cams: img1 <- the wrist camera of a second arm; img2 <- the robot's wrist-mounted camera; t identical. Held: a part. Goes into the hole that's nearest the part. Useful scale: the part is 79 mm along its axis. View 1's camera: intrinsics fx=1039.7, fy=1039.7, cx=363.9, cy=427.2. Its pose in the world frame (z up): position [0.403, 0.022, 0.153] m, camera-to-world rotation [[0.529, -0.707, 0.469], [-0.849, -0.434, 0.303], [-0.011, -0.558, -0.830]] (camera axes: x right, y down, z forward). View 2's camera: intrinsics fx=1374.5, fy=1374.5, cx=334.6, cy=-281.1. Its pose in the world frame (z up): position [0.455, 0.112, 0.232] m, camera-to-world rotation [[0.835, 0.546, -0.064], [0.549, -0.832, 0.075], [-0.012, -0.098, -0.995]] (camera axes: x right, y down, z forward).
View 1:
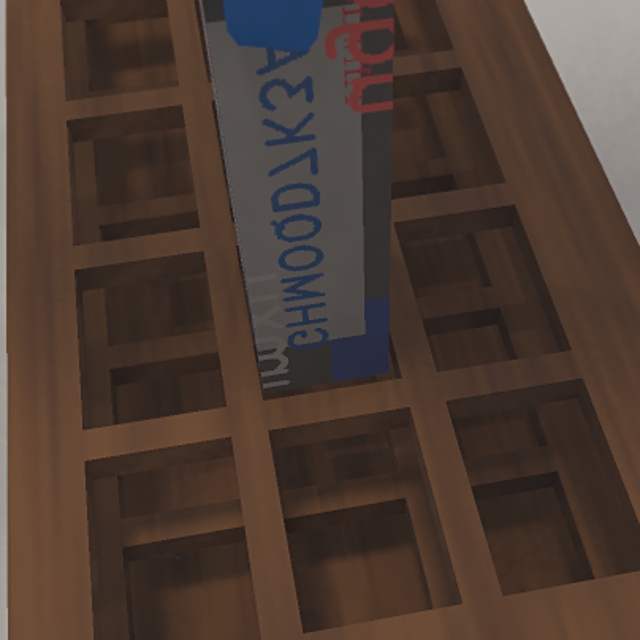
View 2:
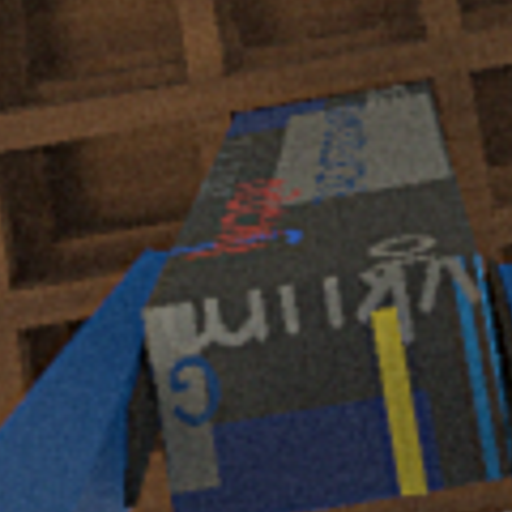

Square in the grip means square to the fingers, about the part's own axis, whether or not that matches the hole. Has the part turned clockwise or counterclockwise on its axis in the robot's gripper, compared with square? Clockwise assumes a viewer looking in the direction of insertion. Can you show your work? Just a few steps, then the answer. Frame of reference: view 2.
Across its tip, its midline runs from (246, 175) to (438, 143)
Square in the fingers, that would run from (245, 155) to (439, 163)
So it's rolled about 12° counterclockwise
Answer: Counterclockwise
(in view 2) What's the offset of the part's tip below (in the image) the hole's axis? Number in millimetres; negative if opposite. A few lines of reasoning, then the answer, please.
Tip at (342, 159), hole at (344, 163)
Gap along the axis ≈ 0.2 mm
Pushed straight in, it lands at (342, 158)
Its miss has a component of 4.8 px up in the image
Scale that way ≈ 7.81 px/mm
Offset = 4.8 / 7.81 = 0.6 mm
Answer: -0.6
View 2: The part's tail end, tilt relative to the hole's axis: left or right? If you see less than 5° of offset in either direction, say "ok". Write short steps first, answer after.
Tip at (342, 159)
50 mm back along its center line: (335, 275)
If it were straight, that would be at (338, 275)
The difference has a component of 3.2 px left
At about 10.51 px/mm, that's 3.2 / 10.51 = 0.3 mm
Its tail end leans asin(0.3 / 50) = 0° that way
Answer: ok
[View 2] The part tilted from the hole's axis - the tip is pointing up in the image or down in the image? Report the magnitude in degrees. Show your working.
Tip at (342, 159)
50 mm back along its center line: (335, 275)
If it were straight, that would be at (338, 275)
The difference has a component of 0.1 px up in the image
At about 10.88 px/mm, that's 0.1 / 10.88 = 0.0 mm
Its tail end leans asin(0.0 / 50) = 0° that way
Answer: 0°
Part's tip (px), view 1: (310, 309)
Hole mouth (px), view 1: (315, 308)
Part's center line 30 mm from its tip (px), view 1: (295, 133)
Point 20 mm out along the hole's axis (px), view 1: (306, 199)
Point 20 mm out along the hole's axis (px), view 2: (343, 202)
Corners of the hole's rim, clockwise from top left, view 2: (230, 112), (434, 76), (458, 215), (252, 251)
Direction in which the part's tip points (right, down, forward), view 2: [0.02, 0.10, 1.00]
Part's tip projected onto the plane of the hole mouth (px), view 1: (310, 310)
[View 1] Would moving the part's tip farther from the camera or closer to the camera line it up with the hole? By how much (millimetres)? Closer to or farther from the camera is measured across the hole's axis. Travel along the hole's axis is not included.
Farther, 0.2 mm
